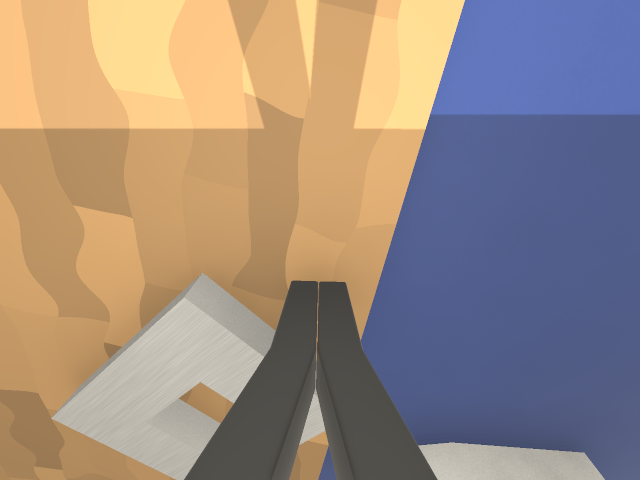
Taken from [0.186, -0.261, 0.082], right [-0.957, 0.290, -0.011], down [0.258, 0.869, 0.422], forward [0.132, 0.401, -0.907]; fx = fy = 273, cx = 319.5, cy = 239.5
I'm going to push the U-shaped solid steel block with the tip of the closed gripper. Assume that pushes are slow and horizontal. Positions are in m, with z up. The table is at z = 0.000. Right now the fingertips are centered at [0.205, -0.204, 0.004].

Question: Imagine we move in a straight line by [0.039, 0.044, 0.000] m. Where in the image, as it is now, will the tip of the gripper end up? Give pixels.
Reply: [262, 400]

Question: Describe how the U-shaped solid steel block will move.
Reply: It slides, and turns clockwise by about 25° (seen from above).
